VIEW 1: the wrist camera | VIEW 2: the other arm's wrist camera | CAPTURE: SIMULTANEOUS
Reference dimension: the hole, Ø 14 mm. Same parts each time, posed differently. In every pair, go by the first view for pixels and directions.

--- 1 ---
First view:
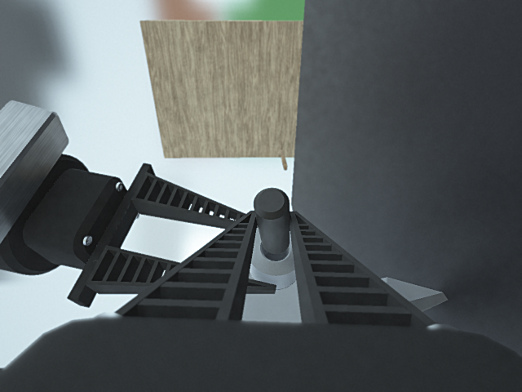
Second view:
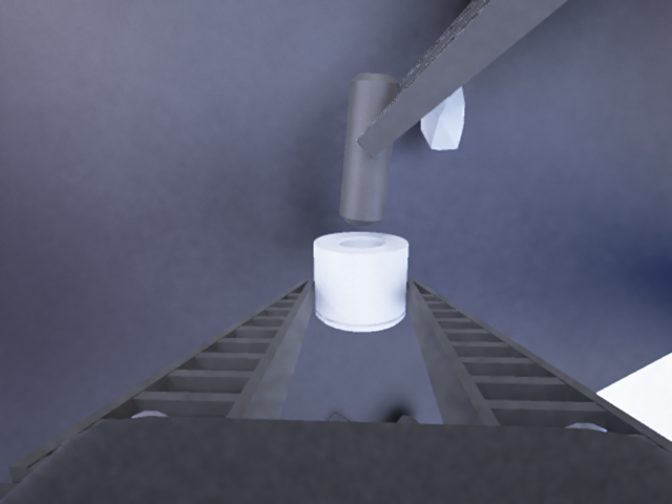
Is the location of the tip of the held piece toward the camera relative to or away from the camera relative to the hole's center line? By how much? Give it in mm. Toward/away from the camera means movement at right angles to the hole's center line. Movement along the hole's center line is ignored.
0.0 mm
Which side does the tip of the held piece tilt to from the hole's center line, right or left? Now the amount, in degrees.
4° right
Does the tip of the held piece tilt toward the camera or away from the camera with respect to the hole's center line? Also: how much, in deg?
5° away
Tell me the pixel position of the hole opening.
(275, 247)
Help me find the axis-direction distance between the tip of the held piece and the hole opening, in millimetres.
6.4

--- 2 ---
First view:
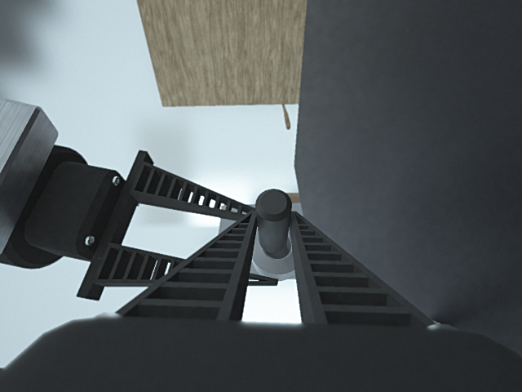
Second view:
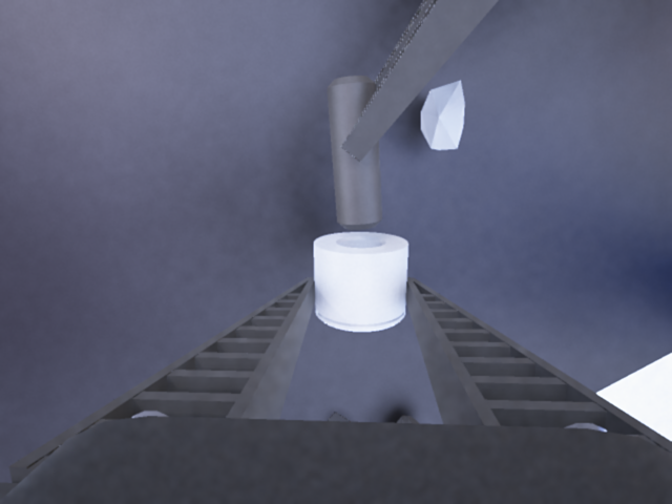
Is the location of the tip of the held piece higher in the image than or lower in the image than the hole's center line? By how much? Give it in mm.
0.7 mm higher
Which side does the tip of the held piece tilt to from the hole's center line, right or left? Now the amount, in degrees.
0°
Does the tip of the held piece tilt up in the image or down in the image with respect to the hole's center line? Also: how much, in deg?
4° down
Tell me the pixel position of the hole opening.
(277, 244)
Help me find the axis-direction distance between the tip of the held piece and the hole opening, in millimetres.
5.5

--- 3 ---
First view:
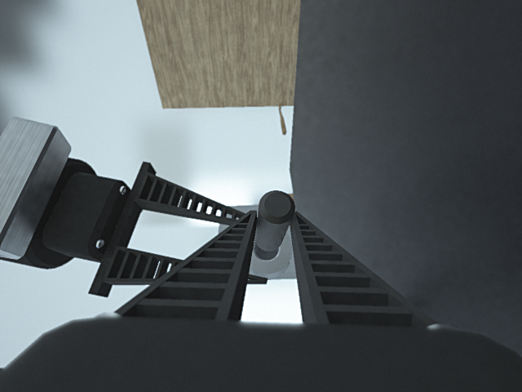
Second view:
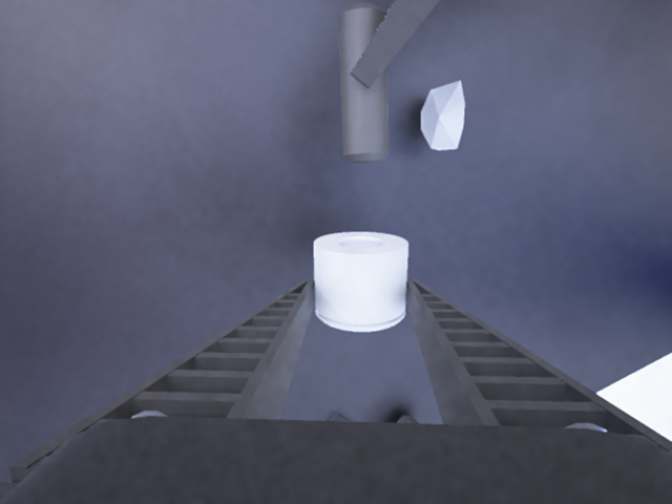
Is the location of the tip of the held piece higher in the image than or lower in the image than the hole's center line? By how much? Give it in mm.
1.7 mm lower
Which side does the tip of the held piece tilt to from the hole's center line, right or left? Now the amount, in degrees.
5° left
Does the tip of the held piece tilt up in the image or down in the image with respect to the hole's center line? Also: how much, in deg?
2° down
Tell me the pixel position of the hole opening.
(266, 247)
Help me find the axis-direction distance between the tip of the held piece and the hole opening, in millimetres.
24.6

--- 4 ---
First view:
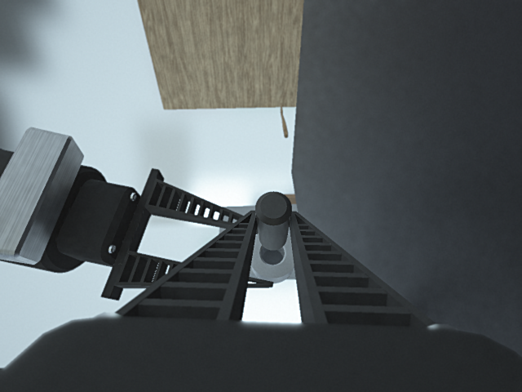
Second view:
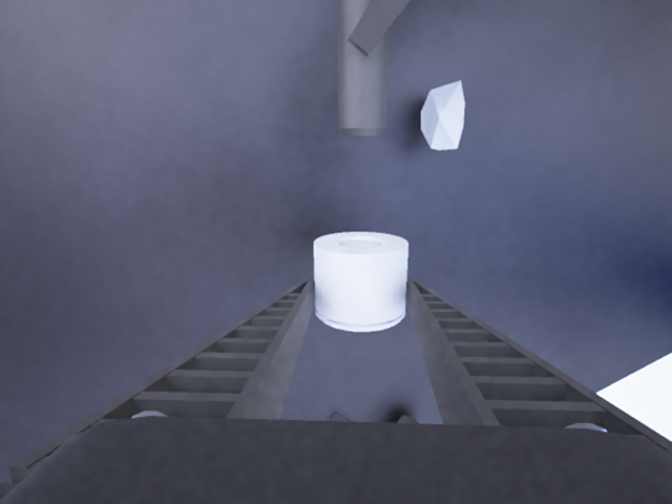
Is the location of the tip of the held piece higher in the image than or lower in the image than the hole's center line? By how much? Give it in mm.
0.0 mm
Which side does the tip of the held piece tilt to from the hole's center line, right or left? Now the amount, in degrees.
0°
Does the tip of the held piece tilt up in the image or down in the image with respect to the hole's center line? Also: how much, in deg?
0°
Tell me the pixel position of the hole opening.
(272, 252)
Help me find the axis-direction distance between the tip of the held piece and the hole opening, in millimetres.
31.9

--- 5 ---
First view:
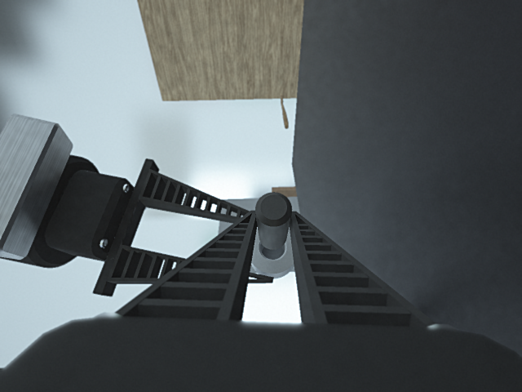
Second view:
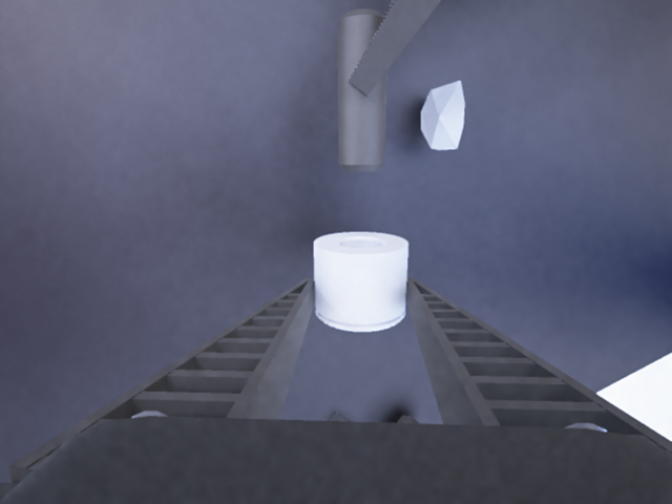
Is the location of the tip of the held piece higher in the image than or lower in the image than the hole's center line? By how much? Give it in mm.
0.0 mm
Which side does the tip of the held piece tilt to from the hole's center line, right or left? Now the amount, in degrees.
0°
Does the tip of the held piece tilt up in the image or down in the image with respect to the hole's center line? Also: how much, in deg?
0°
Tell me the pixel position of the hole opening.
(272, 246)
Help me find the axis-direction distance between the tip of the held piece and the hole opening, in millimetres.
21.9

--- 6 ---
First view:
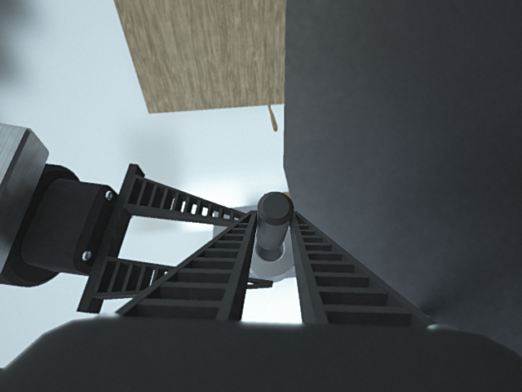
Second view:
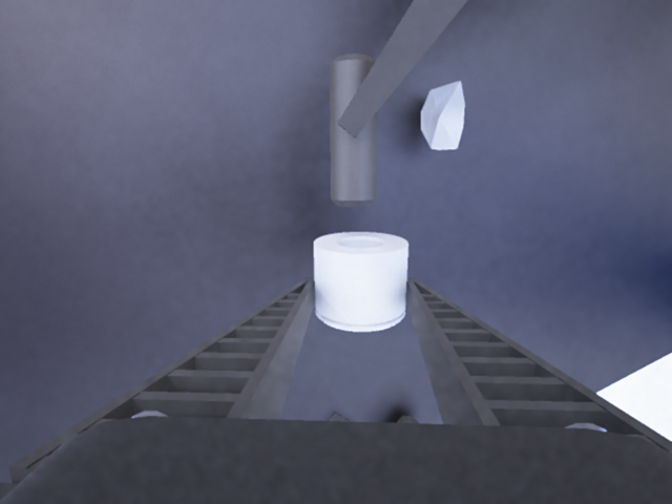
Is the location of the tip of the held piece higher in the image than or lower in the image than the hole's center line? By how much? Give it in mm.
2.4 mm higher
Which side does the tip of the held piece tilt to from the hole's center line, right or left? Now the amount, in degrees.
3° left
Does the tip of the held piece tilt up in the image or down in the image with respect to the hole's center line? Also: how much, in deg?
0°
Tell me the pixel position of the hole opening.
(270, 248)
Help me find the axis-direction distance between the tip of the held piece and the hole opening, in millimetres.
11.5
